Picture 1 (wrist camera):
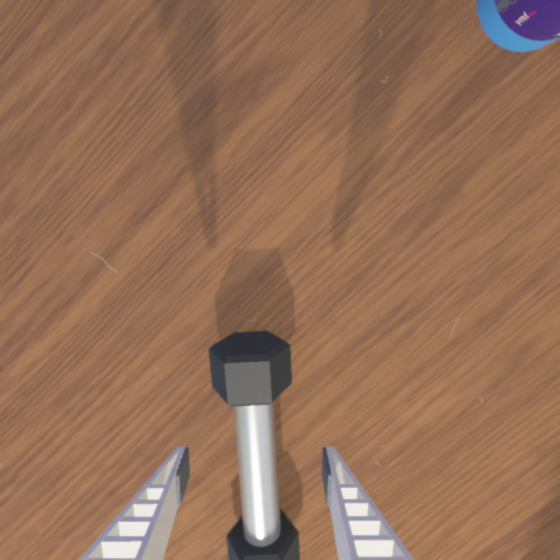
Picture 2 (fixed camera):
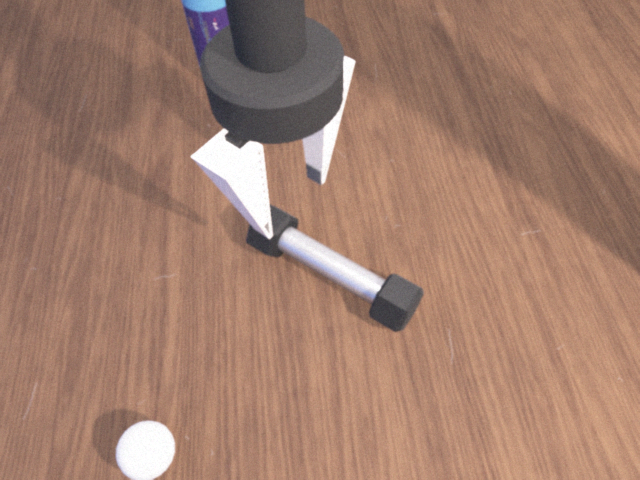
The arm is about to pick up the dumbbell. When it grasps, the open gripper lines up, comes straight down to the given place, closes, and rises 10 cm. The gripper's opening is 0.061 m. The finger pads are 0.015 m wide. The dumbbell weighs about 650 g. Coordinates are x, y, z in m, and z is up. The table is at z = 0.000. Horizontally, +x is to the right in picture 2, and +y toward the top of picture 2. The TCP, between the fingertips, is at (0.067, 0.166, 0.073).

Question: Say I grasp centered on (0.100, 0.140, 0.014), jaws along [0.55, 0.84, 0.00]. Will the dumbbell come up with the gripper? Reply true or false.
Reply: true
